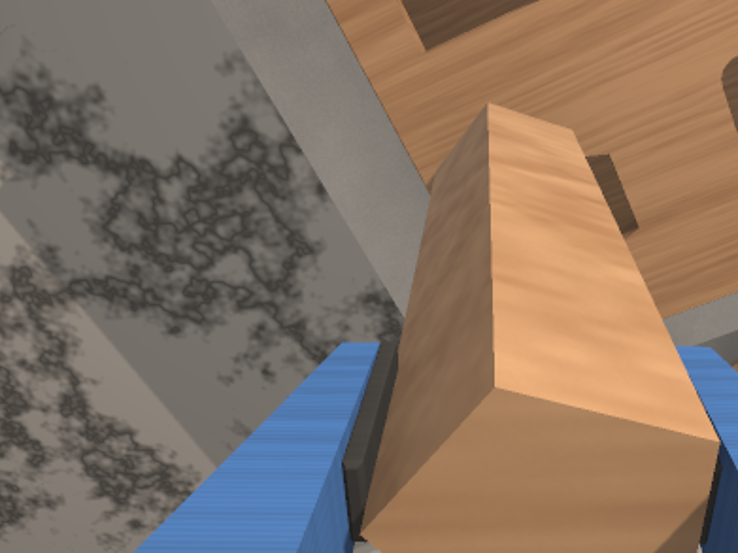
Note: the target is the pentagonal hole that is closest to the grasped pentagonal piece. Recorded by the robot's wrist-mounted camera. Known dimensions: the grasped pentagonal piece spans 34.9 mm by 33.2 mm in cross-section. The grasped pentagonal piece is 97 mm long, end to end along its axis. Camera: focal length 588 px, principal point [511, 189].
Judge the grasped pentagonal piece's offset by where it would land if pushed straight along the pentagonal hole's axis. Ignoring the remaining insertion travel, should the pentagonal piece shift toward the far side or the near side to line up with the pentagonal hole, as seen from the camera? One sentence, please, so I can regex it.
It should shift toward the far side.
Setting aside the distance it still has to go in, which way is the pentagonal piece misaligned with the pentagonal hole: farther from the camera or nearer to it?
Nearer
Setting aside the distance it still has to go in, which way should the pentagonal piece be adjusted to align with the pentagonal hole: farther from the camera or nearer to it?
Farther
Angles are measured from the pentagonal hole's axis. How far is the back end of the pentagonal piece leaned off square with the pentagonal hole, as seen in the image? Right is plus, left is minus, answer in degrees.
2.0°
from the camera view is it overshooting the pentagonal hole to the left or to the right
to the left
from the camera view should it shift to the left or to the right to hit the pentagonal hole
to the right
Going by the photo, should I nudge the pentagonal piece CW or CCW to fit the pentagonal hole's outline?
Nudge it 25.2° CCW.
